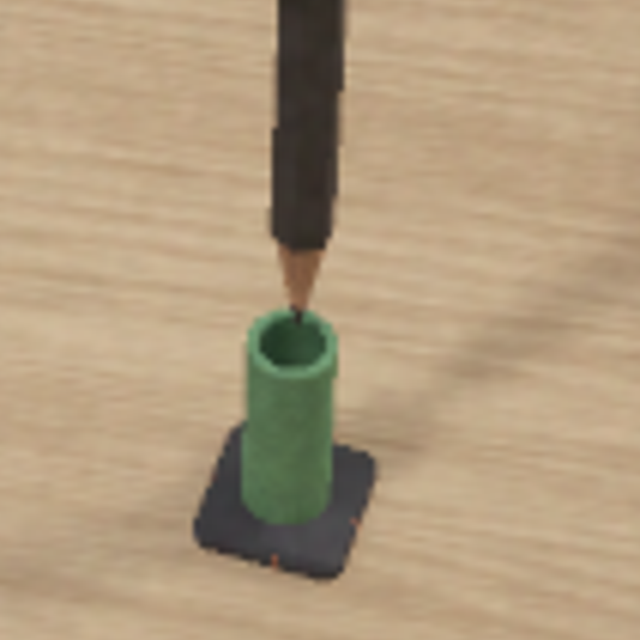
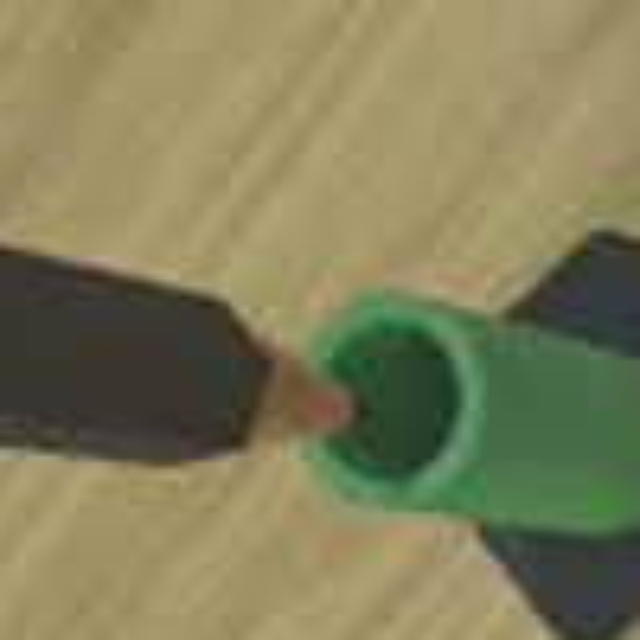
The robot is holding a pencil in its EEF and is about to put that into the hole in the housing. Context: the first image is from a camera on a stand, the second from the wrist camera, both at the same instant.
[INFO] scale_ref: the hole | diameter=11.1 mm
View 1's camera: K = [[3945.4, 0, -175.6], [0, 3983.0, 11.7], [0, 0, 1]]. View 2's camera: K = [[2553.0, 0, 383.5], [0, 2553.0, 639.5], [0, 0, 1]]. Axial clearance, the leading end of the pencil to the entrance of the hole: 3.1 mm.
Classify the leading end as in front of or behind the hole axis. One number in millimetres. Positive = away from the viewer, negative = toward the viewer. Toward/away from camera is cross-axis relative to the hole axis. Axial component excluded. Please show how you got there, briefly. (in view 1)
View 1: leading end at (297, 323), hole at (292, 341)
View 2: leading end at (370, 415), hole at (384, 400)
Let g be the gap along the axis, d the offset away from view 1's camera, and s the offset to the right in view 1
s ≈ 0.7 mm
In view 1 it looks 2.9 mm out along the axis: 0.64 g + 0.77 d = 2.9
In view 2 it looks 0.7 mm out along the axis: 0.46 g - 0.82 d + 0.35 s = 0.7
Solving: g = 3.1 mm, d = 1.2 mm
Answer: 1.2
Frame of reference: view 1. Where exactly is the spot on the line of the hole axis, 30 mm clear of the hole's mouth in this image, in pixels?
(297, 218)
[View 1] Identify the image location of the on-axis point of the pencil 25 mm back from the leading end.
(302, 220)
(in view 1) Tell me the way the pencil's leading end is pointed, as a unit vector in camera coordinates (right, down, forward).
[0.05, 0.70, 0.71]
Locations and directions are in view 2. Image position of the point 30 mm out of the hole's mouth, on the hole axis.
(151, 353)
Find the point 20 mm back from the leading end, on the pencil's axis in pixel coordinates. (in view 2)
(220, 388)
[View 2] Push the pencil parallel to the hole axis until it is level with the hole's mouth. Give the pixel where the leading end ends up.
(391, 419)
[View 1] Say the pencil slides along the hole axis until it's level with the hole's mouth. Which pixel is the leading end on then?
(297, 335)
